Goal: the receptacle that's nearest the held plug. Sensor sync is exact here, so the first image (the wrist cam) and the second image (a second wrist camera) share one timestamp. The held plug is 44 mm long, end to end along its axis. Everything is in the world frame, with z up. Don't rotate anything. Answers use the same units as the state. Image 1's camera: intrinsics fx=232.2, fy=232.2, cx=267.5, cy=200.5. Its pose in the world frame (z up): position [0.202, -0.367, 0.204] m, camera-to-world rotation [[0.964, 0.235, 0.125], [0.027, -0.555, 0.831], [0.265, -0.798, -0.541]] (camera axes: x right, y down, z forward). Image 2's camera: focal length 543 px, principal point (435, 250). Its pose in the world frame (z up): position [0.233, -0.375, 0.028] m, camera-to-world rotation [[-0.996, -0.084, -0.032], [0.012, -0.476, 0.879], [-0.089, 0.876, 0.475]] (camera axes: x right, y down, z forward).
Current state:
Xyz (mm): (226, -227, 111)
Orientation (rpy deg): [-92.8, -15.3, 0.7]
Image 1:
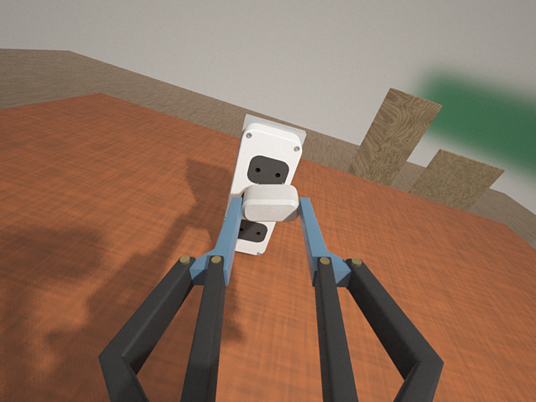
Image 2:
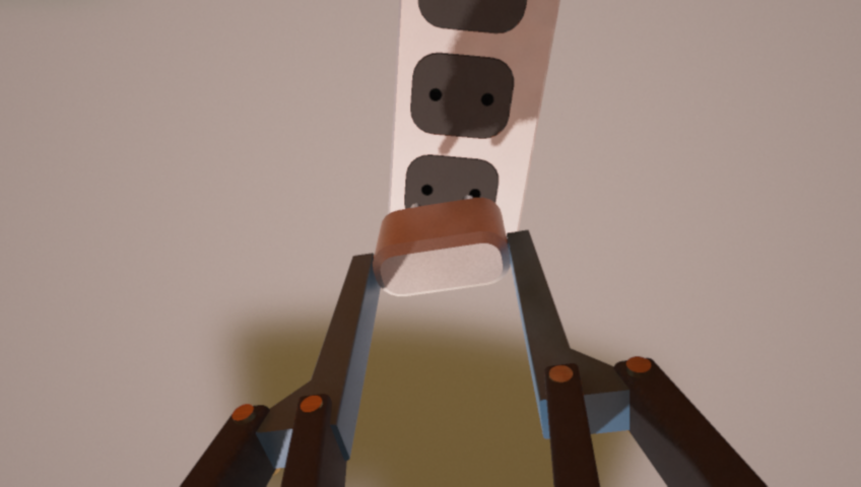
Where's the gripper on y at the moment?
-227 mm
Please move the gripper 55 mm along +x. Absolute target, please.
(281, -227, 111)
